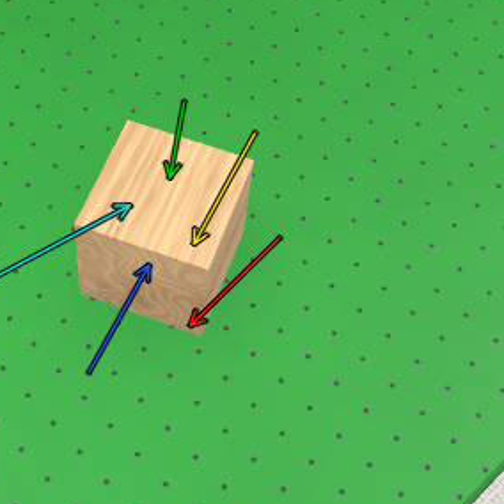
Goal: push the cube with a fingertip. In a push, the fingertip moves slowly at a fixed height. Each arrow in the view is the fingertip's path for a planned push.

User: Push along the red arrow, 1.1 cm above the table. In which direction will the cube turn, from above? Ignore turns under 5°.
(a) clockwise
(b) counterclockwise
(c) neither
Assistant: a
